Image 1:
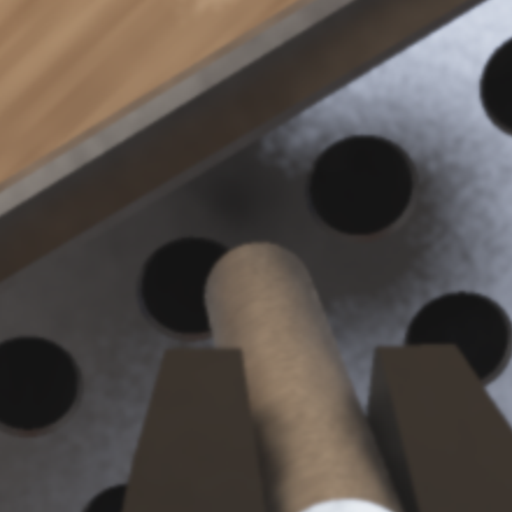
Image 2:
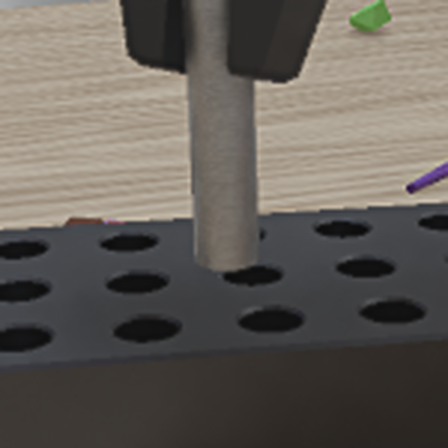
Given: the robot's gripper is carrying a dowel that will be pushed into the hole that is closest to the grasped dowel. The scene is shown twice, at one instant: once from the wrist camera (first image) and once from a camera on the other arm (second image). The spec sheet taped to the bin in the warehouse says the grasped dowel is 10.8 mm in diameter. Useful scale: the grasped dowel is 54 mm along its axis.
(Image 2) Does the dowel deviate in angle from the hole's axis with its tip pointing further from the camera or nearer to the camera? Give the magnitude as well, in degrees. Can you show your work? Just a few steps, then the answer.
If it were straight, the dowel would be seen about 69° from end-on
It's seen about 67° from end-on
Its rear end leans 69 - 67 = 2° nearer to the camera, so its tip points further from the camera
Final answer: further, 2°
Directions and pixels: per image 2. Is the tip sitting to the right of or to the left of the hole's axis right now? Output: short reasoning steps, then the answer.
Tip at (227, 257), hole at (270, 318)
Gap along the axis ≈ 12.0 mm
Pushed straight in, it lands at (228, 323)
Its miss has a component of 42.1 px to the left
Scale that way ≈ 5.88 px/mm
Offset = 42.1 / 5.88 = 7.2 mm
Final answer: left
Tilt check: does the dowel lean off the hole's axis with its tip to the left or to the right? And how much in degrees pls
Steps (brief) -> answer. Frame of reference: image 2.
Tip at (227, 257)
30 mm back along its center line: (220, 84)
If it were straight, that would be at (223, 82)
The difference has a component of 3.1 px to the left
At about 6.28 px/mm, that's 3.1 / 6.28 = 0.5 mm
Its rear end leans asin(0.5 / 30) = 1° that way, so its tip points to the right
Final answer: right, 1°
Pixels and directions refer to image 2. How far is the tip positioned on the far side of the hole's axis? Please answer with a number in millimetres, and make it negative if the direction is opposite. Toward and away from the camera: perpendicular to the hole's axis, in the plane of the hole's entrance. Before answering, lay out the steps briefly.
Image 2: tip at (227, 257), hole at (270, 318)
Image 1: tip at (258, 293), hole at (192, 289)
Let g be the gap along the axis, d the offset away from image 2's camera, and s the offset to the right in image 2
s ≈ -7.2 mm
In image 2 it looks 10.3 mm out along the axis: 0.92 g + 0.4 d + 0.01 s = 10.3
In image 1 it looks 1.5 mm out along the axis: 0.4 g + 0.89 d + 0.23 s = 1.5
Solving: g = 12.1 mm, d = -1.9 mm
Final answer: -1.9
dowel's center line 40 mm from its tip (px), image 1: (314, 477)
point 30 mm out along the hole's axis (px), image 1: (215, 418)
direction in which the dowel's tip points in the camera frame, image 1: [-0.01, -0.23, 0.97]
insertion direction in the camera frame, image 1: [-0.01, -0.27, 0.96]
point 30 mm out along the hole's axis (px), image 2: (269, 150)
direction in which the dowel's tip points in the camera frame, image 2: [0.02, 0.92, 0.38]
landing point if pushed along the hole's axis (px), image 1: (246, 249)
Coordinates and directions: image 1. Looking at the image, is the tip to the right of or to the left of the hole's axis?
right
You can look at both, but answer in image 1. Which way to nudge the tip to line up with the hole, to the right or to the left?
left
